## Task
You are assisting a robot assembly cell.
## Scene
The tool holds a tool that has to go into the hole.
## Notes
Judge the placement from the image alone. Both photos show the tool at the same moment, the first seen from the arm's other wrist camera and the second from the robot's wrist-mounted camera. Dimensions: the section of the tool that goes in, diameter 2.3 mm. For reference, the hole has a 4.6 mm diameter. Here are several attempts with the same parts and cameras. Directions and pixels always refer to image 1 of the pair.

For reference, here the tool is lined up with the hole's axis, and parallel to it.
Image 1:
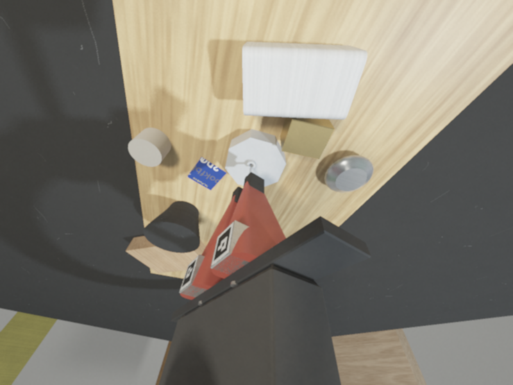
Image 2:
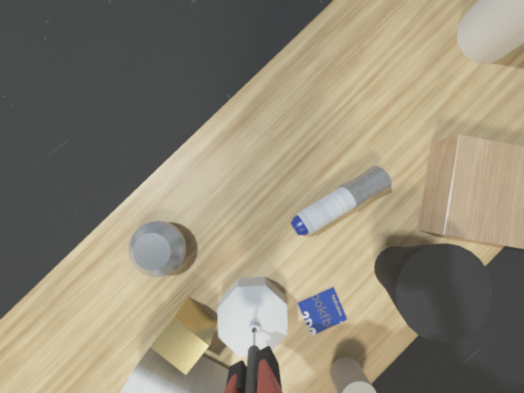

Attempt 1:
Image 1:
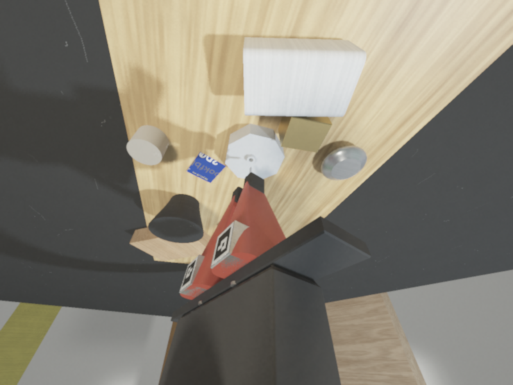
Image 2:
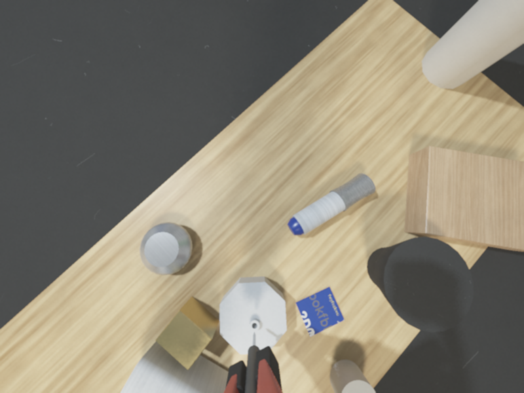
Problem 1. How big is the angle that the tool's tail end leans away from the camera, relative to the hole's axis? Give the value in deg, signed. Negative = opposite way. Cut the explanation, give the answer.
-6
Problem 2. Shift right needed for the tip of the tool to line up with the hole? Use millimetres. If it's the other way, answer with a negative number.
0.0
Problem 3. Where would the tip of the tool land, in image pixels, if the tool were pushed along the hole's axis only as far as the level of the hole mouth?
(251, 160)
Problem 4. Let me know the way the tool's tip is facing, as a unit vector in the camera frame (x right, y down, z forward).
[0.05, -0.68, 0.73]

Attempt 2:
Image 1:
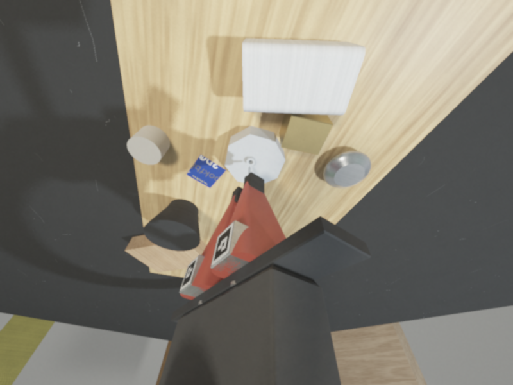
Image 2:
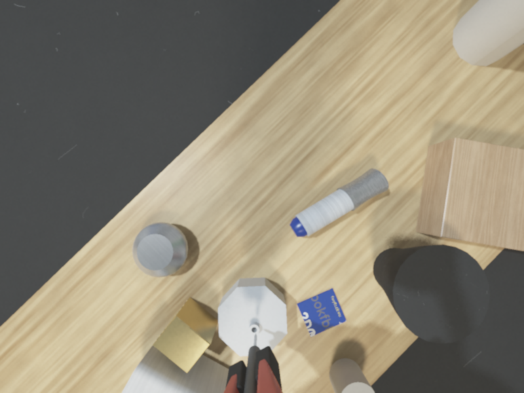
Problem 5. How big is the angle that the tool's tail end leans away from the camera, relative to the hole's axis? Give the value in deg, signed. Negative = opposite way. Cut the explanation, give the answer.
0
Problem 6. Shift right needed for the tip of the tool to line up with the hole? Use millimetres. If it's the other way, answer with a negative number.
0.8
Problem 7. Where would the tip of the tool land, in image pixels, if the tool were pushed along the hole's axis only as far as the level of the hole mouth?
(249, 163)
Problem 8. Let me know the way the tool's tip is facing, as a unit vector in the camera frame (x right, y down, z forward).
[0.00, -0.69, 0.72]

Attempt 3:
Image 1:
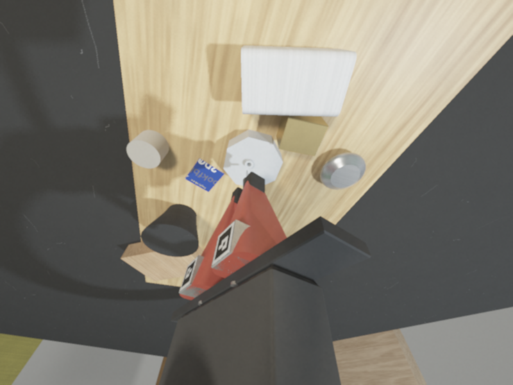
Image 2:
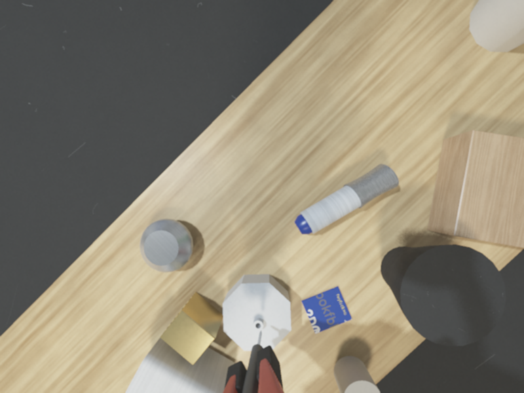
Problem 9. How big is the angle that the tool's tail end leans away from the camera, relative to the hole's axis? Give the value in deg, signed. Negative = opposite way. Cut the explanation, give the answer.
-4
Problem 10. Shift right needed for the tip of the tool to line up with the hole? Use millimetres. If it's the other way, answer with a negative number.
1.8
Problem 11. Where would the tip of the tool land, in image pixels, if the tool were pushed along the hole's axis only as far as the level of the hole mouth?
(247, 166)
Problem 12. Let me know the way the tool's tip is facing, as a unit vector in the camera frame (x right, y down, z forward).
[-0.07, -0.60, 0.80]
